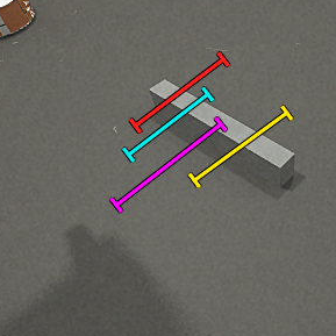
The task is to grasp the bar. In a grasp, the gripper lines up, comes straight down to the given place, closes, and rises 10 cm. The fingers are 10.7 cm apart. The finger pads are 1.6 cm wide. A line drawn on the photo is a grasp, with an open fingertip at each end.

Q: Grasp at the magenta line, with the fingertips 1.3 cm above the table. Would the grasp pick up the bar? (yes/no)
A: no
